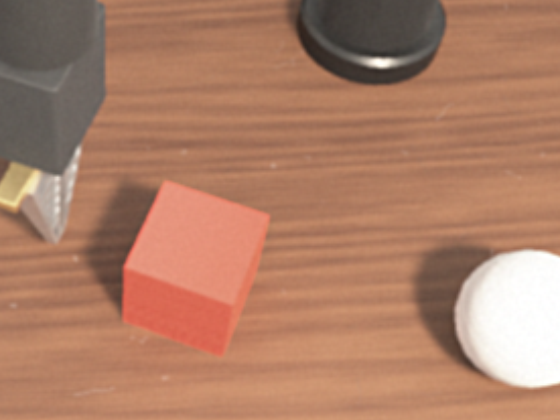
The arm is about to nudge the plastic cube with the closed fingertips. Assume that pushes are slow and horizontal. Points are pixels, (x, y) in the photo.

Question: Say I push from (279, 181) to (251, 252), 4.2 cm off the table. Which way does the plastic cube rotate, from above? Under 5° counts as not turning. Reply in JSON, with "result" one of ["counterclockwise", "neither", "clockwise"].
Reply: {"result": "clockwise"}
